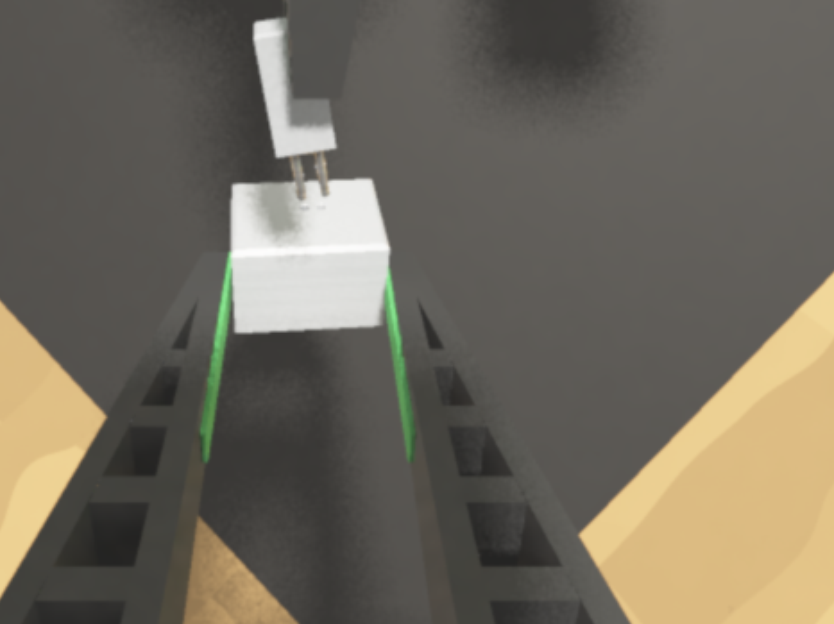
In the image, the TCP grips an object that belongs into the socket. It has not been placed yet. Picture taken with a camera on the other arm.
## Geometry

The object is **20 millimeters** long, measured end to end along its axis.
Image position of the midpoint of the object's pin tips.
[313, 196]
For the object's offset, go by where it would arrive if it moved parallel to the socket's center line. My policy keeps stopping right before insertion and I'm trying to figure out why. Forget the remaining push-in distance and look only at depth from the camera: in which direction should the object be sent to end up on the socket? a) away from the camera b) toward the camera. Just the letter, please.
a
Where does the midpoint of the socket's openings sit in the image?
[313, 206]
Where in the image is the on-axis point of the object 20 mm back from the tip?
[285, 27]
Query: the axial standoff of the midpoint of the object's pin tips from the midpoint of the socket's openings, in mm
24 mm
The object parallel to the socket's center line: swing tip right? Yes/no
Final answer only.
No
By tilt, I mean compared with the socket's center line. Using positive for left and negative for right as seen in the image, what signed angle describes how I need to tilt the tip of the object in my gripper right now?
9°
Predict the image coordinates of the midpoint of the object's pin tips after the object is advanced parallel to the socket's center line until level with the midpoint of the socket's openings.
[311, 349]
